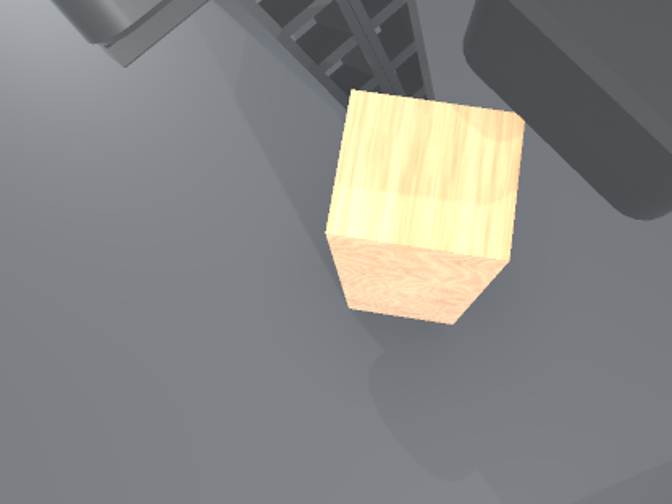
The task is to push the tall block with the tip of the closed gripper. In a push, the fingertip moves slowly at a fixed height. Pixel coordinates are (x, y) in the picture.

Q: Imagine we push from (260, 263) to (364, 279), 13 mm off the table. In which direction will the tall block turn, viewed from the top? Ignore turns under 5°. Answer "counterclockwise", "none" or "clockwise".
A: counterclockwise
